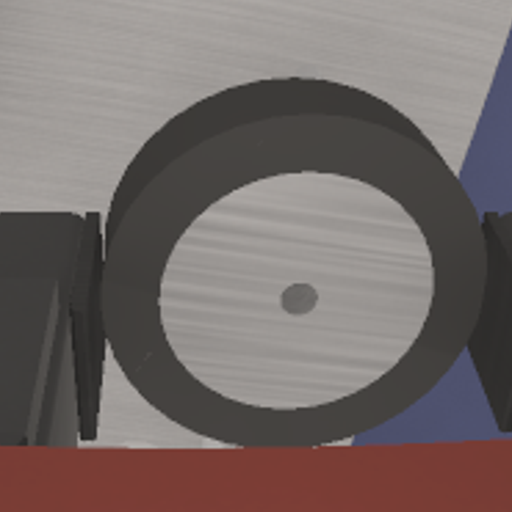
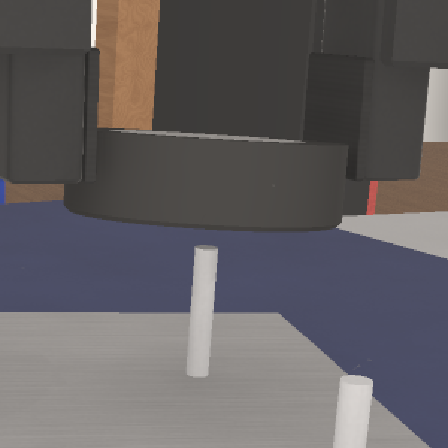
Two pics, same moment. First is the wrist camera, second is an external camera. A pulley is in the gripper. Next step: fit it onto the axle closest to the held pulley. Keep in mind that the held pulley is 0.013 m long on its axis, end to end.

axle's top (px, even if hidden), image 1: (329, 148)
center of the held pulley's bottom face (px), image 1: (283, 245)
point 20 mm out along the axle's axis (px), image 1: (353, 230)
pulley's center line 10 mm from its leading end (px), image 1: (294, 284)
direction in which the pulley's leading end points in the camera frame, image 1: [-0.04, -0.43, 0.90]
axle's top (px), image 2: (206, 247)
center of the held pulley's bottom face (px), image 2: (202, 216)
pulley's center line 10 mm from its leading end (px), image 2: (206, 157)
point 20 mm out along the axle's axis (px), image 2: (215, 135)
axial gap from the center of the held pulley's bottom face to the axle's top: 0.78 cm
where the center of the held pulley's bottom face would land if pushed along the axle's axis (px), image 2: (198, 261)
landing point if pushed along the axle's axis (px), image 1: (278, 214)

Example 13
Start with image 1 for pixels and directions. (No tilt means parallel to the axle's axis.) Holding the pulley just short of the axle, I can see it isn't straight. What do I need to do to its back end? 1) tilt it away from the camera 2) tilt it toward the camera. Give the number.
1

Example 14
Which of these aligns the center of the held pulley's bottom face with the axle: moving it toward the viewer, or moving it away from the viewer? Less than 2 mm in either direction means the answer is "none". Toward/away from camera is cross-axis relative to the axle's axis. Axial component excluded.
toward

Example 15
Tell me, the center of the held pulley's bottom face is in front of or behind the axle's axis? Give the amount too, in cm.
0.83 cm behind

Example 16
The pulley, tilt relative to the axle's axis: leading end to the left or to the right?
left

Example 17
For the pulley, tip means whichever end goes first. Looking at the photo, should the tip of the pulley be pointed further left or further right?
It should be pointed further right.

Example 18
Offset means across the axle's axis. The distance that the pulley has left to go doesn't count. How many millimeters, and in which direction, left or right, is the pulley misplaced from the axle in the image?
8.7 mm, left
